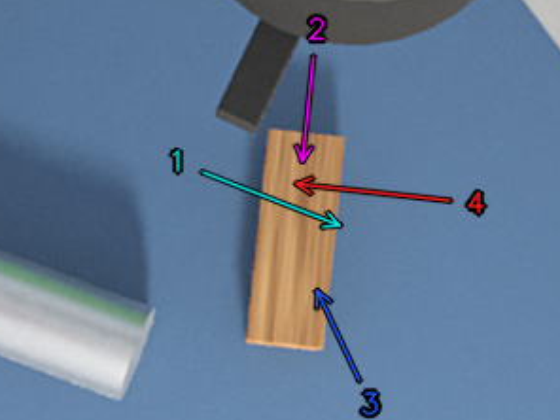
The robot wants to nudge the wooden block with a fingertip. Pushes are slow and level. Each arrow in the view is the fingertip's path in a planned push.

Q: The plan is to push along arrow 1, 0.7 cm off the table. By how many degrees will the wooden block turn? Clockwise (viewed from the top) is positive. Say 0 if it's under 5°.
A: 46
